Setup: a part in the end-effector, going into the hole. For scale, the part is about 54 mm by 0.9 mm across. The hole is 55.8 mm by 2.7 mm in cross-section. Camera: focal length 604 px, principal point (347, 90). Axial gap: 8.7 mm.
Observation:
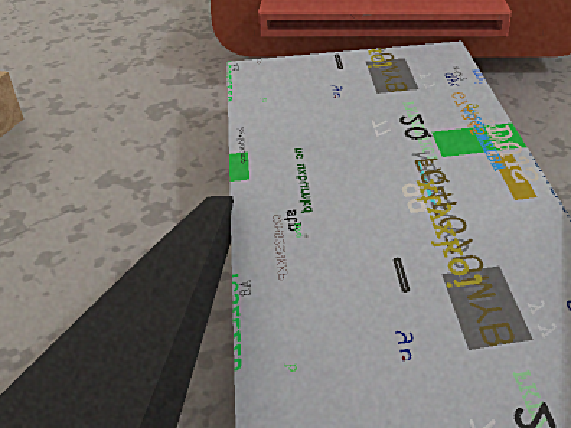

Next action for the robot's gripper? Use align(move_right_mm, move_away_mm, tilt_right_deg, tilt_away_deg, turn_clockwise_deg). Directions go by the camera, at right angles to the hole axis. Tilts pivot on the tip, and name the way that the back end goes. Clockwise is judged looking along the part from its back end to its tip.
align(9.0, -2.1, -10, -6, 0)
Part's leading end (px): (347, 52)
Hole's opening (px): (384, 25)
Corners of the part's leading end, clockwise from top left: (233, 60), (455, 41), (455, 44), (233, 64)
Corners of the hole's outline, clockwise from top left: (266, 19), (502, 19), (501, 30), (267, 30)
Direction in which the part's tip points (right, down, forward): [-0.17, -0.58, 0.79]
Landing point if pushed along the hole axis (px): (347, 35)
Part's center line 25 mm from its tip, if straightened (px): (347, 112)
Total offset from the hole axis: 9.2 mm
